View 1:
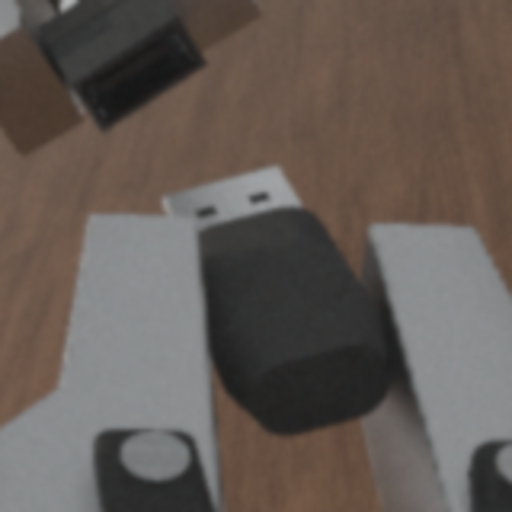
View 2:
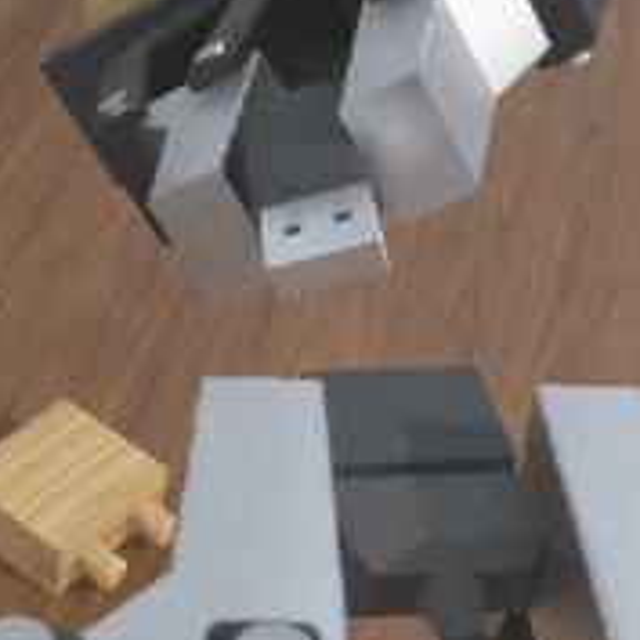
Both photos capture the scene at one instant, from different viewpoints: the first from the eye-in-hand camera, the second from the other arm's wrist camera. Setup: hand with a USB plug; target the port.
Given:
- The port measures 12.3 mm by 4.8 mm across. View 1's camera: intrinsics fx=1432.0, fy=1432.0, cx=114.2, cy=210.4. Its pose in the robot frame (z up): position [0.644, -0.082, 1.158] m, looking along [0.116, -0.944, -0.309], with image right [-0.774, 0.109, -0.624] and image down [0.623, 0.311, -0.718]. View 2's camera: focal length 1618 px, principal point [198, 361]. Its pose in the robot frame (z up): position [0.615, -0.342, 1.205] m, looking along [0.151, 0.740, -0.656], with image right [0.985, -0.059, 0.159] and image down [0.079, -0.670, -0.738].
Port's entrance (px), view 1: [140, 74]
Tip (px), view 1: [224, 199]
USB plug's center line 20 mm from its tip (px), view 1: [273, 297]
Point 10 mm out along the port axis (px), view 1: [161, 105]
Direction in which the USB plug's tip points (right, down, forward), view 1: [-0.15, -0.43, 0.89]
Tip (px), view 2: [328, 270]
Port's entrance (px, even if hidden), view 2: [385, 404]
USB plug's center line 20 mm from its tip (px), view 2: [311, 176]
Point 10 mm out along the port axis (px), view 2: [364, 341]
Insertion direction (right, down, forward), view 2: [0.10, 0.54, -0.83]
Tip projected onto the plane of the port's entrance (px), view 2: [383, 438]
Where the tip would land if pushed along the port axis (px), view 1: [153, 98]
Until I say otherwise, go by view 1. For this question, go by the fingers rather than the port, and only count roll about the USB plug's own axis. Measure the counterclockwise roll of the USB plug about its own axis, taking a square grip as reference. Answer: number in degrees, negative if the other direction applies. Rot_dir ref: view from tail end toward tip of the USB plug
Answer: 15
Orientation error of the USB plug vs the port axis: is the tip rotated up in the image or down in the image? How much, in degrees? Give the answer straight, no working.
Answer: 1° up
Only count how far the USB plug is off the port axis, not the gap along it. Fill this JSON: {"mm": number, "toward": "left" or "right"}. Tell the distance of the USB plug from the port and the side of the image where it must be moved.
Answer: {"mm": 1.7, "toward": "left"}
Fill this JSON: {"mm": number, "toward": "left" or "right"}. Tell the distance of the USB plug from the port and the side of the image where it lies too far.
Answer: {"mm": 1.7, "toward": "right"}
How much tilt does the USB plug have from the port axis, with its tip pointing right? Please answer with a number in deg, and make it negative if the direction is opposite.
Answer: 4
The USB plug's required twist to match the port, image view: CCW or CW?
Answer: CCW
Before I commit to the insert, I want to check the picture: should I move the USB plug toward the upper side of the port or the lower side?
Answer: Move it toward the upper side in the picture.
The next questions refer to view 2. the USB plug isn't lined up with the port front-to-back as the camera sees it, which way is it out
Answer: back, away from the camera
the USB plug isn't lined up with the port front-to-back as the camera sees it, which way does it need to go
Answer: forward, toward the camera
